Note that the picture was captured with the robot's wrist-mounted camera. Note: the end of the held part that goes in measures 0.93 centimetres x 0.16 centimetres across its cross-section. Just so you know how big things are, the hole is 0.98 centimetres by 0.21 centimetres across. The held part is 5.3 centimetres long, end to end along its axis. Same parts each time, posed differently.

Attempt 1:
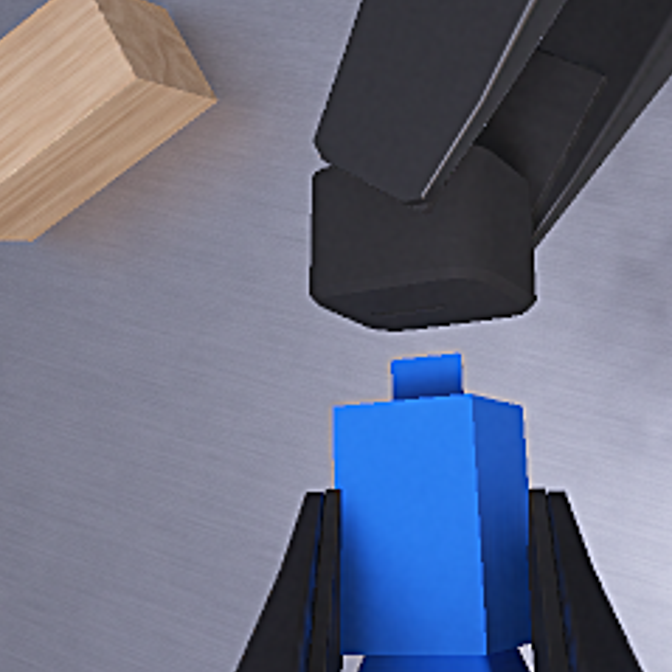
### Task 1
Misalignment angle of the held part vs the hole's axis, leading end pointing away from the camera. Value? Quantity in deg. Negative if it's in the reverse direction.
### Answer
-4
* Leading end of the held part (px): (427, 357)
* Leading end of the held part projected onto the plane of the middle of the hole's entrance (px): (427, 314)
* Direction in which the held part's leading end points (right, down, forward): [-0.04, -0.92, 0.38]

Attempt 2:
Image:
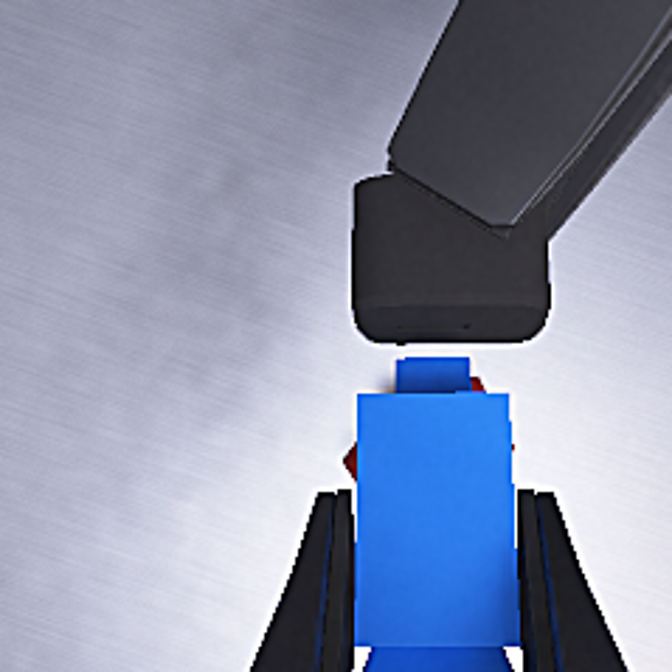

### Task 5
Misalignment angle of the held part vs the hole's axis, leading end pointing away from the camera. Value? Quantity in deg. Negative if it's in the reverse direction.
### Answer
0
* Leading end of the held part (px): (432, 358)
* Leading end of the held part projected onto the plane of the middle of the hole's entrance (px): (432, 328)
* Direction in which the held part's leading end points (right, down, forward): [0.00, -0.89, 0.45]

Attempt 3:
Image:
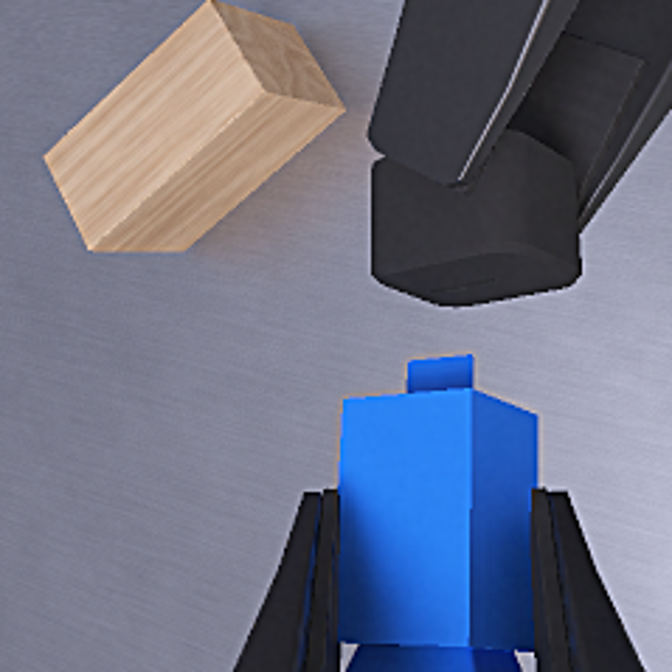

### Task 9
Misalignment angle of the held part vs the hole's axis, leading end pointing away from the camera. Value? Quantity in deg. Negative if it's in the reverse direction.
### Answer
0
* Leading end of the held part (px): (442, 359)
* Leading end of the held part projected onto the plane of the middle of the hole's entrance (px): (441, 268)
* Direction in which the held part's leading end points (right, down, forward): [0.04, -0.89, 0.46]

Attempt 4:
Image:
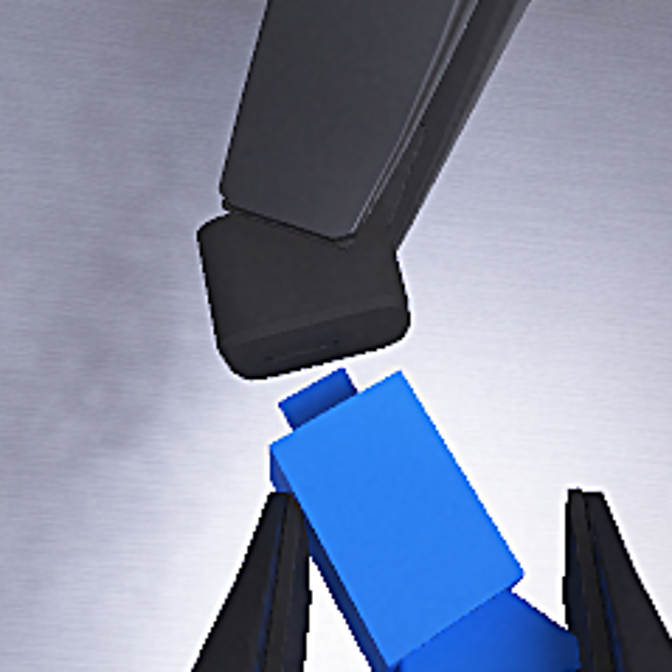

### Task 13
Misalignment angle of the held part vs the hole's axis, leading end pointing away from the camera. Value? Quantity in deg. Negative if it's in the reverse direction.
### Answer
2
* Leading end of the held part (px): (310, 386)
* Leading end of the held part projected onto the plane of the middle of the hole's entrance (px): (301, 346)
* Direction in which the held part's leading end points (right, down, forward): [-0.52, -0.73, 0.44]

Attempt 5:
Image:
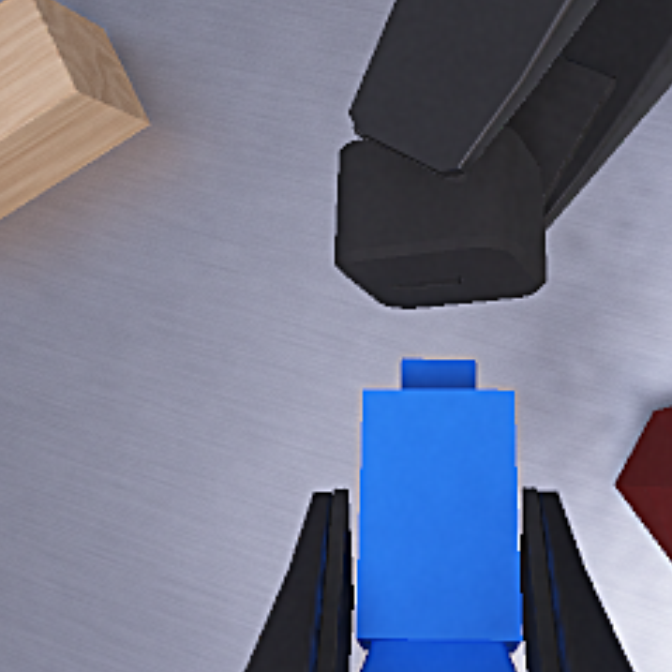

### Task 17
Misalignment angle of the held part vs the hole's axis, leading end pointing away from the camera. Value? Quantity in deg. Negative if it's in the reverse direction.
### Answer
1
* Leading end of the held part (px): (438, 361)
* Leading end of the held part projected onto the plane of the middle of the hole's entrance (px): (438, 286)
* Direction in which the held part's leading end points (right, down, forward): [0.02, -0.86, 0.51]
